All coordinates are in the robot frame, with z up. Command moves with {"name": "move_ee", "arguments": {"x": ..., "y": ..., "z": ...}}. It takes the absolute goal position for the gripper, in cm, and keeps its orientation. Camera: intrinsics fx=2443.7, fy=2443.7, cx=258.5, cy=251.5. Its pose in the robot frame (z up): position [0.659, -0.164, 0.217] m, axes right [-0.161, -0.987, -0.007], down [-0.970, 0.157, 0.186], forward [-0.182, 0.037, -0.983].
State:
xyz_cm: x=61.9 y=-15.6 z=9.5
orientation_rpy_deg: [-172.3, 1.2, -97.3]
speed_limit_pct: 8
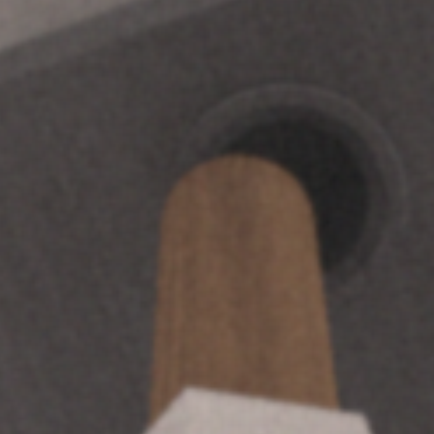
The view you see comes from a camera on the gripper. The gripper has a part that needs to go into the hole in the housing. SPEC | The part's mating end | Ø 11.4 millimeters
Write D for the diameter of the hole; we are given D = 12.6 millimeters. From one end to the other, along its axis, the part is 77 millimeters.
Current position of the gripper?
x=61.9 y=-15.6 z=9.5
